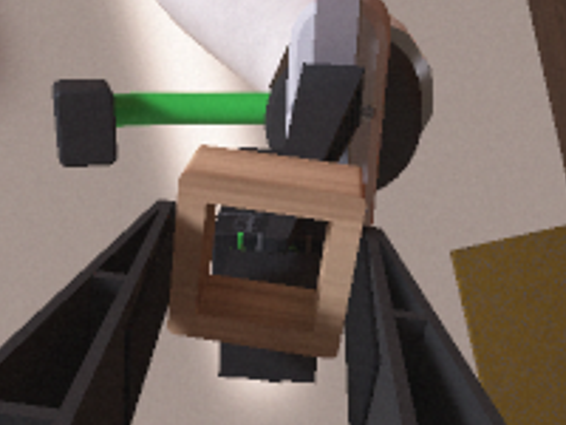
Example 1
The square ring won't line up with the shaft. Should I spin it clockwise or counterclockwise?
Spin it 5° counterclockwise.

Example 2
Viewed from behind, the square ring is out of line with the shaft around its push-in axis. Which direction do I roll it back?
Counterclockwise

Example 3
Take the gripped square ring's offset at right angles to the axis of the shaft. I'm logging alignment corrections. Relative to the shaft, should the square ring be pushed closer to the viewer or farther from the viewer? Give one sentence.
It should be pushed farther from the viewer.

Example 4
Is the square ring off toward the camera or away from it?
toward

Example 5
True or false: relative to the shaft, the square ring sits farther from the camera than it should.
False
